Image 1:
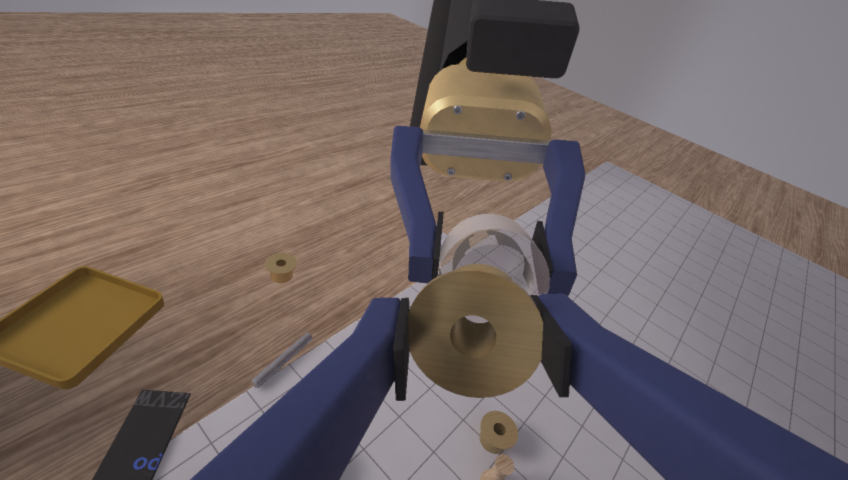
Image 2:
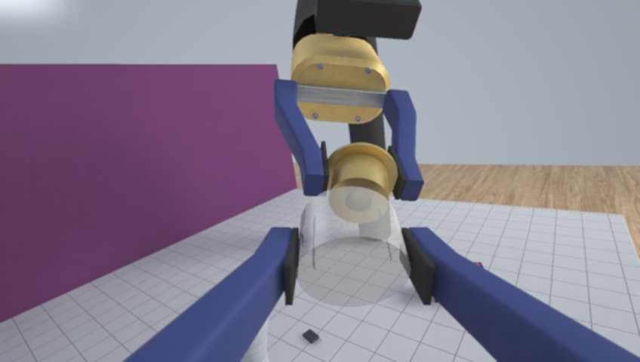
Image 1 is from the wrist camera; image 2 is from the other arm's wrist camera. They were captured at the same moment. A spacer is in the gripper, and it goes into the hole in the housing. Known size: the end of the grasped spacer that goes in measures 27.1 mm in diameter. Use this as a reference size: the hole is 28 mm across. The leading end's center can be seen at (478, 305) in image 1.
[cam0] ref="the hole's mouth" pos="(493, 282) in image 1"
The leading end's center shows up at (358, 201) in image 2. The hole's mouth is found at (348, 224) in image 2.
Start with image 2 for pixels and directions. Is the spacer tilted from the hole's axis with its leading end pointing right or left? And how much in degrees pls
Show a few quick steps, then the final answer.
Leading end at (358, 201)
20 mm back along its center line: (360, 175)
If it were straight, that would be at (354, 175)
The difference has a component of 5.5 px right
At about 2.01 px/mm, that's 5.5 / 2.01 = 2.7 mm
Its tail end leans asin(2.7 / 20) = 8° that way, so its leading end points left
So: left, 8 deg

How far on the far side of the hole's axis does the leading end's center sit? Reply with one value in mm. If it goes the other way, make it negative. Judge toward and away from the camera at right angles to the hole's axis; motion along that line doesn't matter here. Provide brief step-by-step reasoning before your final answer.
Image 2: leading end at (358, 201), hole at (348, 224)
Image 1: leading end at (478, 305), hole at (493, 282)
Let g be the gap along the axis, d the offset away from image 2's camera, and s the offset to the right in image 2
s ≈ 5.5 mm
In image 2 it looks 9.5 mm out along the axis: 0.71 g - 0.71 d + 0.02 s = 9.5
In image 1 it looks 5.5 mm out along the axis: 0.38 g + 0.8 d - 0.47 s = 5.5
Solving: g = 15.8 mm, d = 2.6 mm
So: 2.6
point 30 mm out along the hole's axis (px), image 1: (504, 322)
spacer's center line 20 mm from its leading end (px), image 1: (473, 334)
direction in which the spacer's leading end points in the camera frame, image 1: [0.20, -0.25, 0.95]
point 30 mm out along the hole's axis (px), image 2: (343, 179)
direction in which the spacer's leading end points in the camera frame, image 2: [-0.14, 0.61, -0.78]
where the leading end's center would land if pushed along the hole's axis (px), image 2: (362, 227)
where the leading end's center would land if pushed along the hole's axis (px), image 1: (475, 286)

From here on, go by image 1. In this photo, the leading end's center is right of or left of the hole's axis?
left

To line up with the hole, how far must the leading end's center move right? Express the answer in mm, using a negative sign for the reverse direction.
6.1
